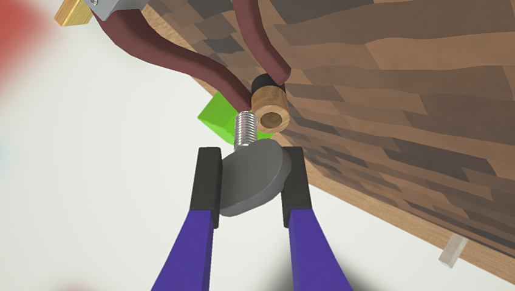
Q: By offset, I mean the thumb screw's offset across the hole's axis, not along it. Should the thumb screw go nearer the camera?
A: No
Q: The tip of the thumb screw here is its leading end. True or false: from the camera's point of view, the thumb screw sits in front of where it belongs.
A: True
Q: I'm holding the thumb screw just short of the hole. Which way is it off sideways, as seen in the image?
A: Left.
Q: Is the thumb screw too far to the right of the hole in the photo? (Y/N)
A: N
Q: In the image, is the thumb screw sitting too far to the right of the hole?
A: No
